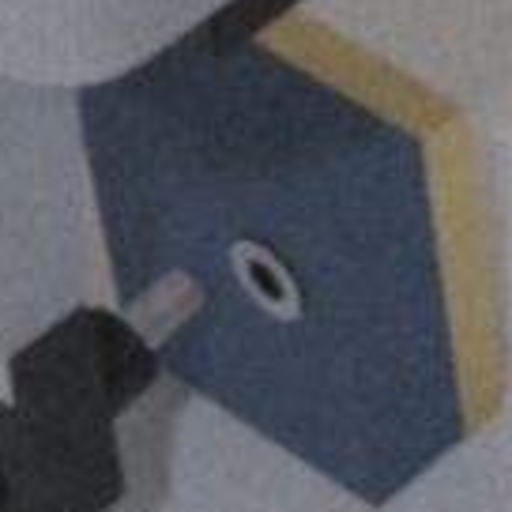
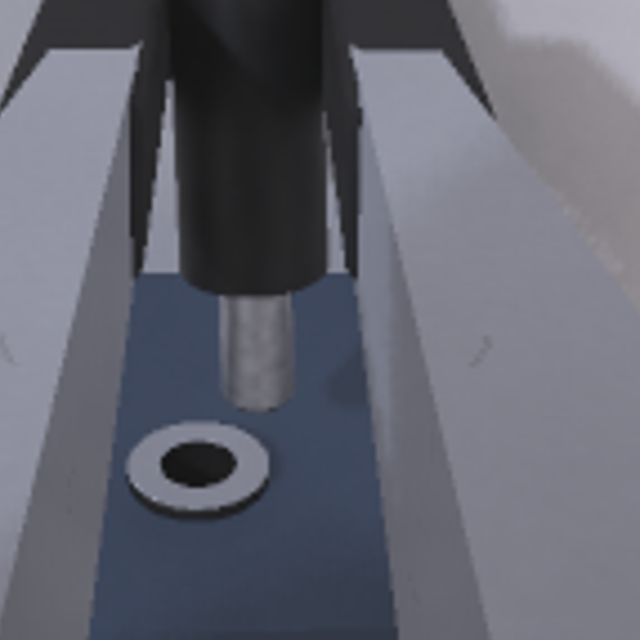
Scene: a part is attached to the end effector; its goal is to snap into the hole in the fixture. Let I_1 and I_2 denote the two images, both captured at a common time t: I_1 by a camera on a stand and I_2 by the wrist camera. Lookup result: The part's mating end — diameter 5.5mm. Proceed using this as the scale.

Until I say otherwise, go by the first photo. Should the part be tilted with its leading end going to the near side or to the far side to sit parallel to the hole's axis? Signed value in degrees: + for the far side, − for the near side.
2
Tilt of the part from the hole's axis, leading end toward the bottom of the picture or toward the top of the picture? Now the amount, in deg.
5 deg up
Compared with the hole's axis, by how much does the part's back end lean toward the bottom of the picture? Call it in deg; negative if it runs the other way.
5
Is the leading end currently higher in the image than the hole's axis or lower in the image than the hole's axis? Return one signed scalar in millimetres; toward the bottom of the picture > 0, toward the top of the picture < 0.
-5.0
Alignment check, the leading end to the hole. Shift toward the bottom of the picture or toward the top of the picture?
Down
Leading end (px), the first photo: (191, 282)
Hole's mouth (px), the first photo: (265, 280)
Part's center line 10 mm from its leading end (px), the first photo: (130, 338)
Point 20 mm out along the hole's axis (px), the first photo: (138, 378)
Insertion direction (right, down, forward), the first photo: [0.64, -0.55, 0.53]
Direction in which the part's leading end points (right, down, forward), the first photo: [0.61, -0.62, 0.49]
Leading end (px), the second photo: (258, 401)
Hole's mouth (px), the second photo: (198, 464)
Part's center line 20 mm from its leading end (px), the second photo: (250, 152)
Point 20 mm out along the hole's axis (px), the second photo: (197, 234)
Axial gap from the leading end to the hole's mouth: 7.0 mm
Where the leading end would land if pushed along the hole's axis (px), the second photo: (258, 480)
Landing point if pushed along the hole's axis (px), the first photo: (235, 249)
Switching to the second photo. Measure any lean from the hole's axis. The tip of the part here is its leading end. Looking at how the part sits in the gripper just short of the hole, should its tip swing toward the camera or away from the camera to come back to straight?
Its tip should swing 5° away from the camera.
